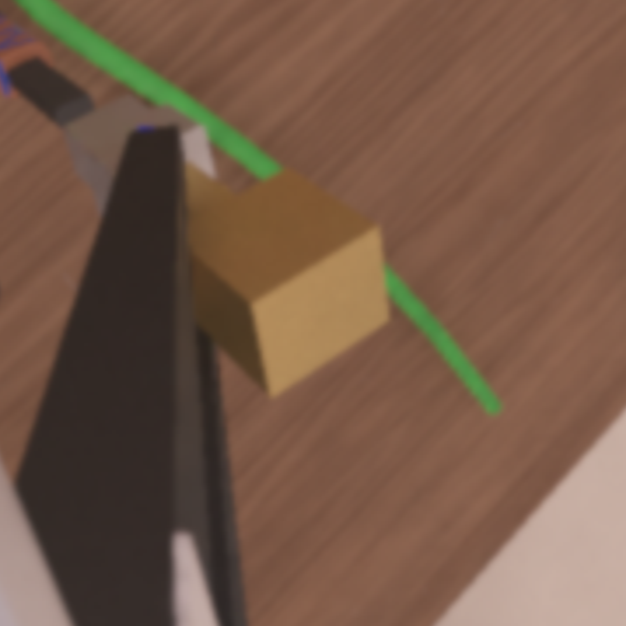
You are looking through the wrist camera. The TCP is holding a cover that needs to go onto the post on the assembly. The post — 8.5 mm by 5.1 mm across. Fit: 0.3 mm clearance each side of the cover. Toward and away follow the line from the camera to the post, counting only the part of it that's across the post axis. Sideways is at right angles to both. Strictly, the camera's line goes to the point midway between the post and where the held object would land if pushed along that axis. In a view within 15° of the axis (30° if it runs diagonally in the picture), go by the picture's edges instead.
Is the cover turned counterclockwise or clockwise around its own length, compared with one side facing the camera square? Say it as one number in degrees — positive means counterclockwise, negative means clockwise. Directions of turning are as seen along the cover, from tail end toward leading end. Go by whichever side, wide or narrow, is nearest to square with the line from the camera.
-30
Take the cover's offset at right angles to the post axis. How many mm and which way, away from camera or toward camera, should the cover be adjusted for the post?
1.7 mm toward the camera.
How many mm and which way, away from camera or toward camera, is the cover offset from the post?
1.7 mm away from the camera.
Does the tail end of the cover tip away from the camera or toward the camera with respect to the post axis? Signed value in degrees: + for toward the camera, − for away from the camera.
0
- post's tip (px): (75, 112)
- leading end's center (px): (103, 134)
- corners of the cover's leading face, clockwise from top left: (61, 126), (129, 92), (142, 142), (76, 176)
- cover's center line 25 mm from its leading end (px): (171, 189)
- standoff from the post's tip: 9.5 mm
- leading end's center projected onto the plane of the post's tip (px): (80, 116)
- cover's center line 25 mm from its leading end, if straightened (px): (171, 189)
